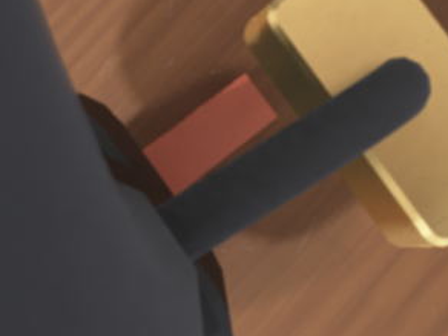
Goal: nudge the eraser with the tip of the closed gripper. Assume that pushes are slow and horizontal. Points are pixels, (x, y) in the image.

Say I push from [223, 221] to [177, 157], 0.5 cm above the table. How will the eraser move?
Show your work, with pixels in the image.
In the image, it goes mostly up.
The center of mass is at [208, 134].
The push's line passes left of the center of mass.
Pushing up, left of the center of mass, turns it clockwise.
Answer: It slides, and turns clockwise by about 30° (seen from above).
